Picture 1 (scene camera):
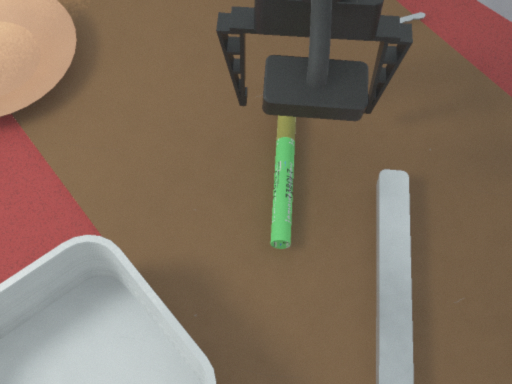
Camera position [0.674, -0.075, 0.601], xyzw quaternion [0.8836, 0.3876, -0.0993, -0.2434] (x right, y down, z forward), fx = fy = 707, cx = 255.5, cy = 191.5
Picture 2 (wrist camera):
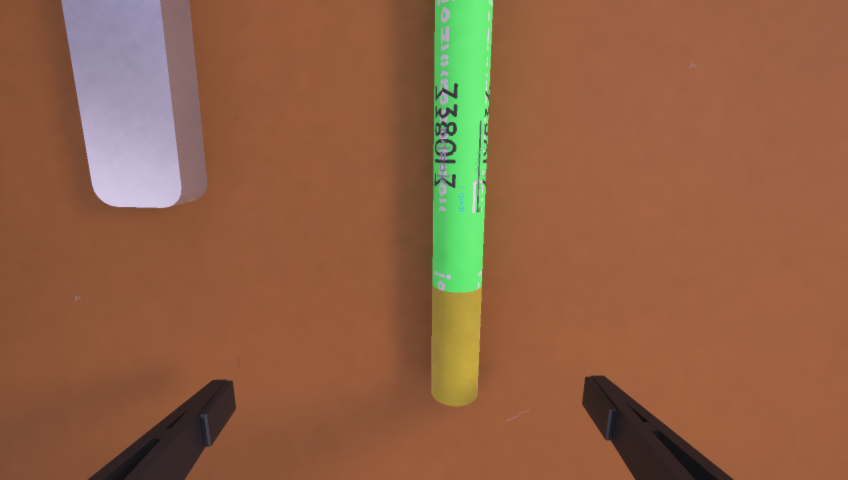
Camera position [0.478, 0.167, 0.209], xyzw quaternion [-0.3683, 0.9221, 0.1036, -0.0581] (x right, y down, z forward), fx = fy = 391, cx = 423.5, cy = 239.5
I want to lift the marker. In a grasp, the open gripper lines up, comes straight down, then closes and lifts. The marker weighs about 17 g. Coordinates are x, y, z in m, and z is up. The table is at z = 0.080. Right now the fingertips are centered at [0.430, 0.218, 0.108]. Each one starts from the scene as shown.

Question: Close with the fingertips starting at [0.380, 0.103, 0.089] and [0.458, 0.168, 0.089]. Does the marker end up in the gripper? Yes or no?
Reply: No

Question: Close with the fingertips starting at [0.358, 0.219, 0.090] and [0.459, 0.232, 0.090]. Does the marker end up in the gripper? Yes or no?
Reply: No

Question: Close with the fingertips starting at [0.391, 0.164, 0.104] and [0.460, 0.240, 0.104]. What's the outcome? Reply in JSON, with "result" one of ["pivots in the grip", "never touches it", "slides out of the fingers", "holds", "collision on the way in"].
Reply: {"result": "never touches it"}

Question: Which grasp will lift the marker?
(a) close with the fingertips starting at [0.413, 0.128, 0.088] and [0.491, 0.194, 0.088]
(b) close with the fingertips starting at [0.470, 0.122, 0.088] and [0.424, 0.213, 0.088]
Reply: (a)

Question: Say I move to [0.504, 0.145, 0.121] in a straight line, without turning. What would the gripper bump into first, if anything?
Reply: Nothing

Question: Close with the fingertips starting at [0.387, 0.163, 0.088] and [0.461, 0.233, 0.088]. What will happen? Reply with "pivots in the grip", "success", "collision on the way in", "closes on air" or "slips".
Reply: success
